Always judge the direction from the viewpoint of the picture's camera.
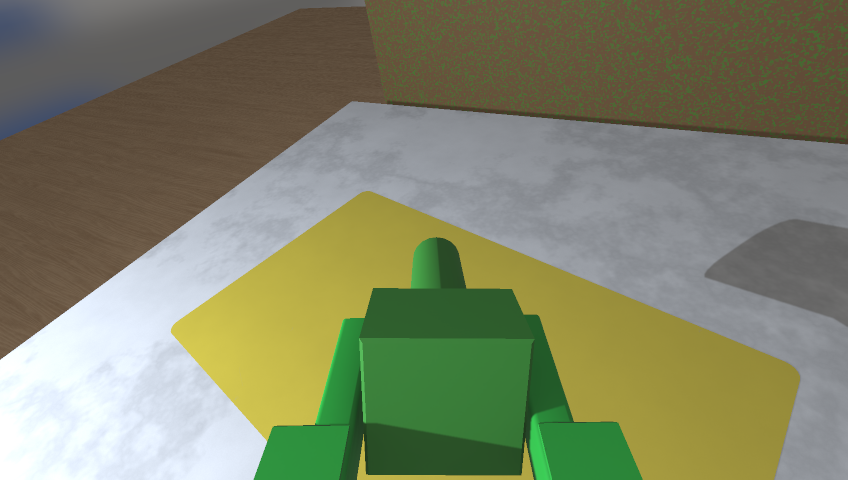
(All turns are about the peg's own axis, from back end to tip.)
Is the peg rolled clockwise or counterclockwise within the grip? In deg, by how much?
Clockwise, 2 deg
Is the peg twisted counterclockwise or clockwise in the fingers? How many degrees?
Clockwise, 2 deg
